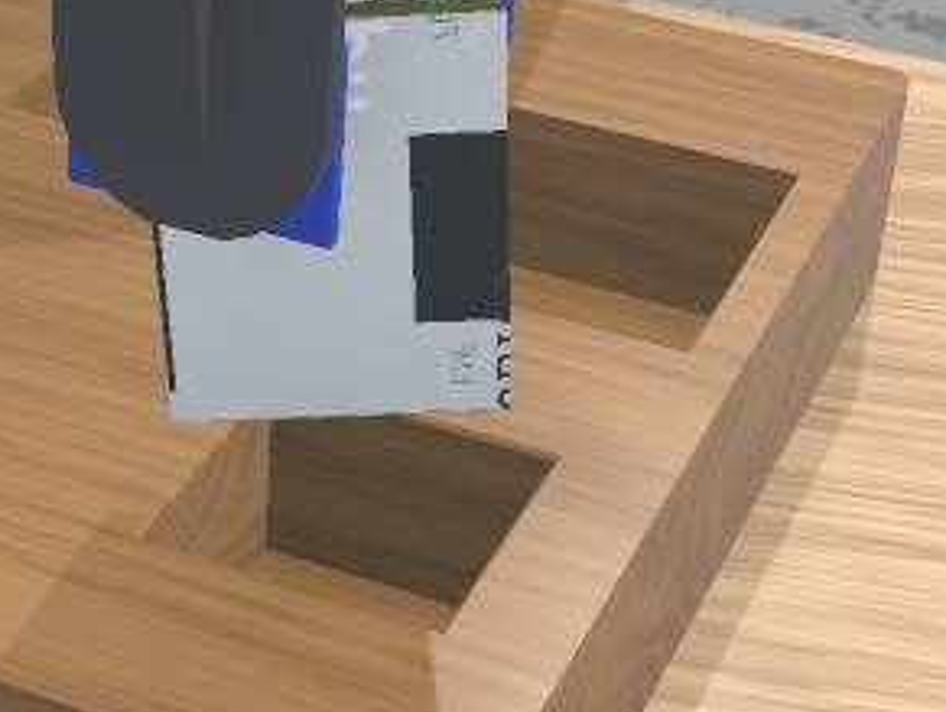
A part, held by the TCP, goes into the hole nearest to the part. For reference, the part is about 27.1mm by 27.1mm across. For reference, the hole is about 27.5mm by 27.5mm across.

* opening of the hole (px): (351, 495)
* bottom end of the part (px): (339, 318)
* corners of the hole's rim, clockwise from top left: (273, 376), (554, 456), (440, 630), (138, 534)
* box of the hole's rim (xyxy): [138, 376, 554, 630]
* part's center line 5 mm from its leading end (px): (336, 271)
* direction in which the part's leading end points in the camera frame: [0.08, 0.80, 0.59]
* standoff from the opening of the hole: 17.4 mm
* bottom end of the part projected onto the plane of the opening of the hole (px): (329, 486)

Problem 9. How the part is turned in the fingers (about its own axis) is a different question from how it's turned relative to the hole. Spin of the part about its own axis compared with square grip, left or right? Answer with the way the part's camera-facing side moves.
right

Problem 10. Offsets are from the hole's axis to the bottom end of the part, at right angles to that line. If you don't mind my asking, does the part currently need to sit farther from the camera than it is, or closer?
closer

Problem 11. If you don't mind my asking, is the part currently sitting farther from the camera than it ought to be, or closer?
farther

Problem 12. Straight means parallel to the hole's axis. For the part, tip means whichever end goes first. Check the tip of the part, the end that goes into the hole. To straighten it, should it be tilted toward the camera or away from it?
Toward the camera

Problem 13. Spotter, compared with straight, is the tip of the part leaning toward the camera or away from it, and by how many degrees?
Away from the camera, 6.3°

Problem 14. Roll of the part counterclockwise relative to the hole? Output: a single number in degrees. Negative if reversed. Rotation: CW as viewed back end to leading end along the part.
24.0

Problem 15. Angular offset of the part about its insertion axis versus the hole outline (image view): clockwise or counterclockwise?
counterclockwise

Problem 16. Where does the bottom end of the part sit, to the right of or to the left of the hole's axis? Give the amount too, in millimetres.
left, 1.9 mm

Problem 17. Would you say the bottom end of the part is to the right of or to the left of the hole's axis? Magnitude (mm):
left, 1.9 mm

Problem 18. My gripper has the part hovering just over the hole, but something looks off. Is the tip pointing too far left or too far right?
Too far right.

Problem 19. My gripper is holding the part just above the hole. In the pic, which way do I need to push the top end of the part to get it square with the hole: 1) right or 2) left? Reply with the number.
1
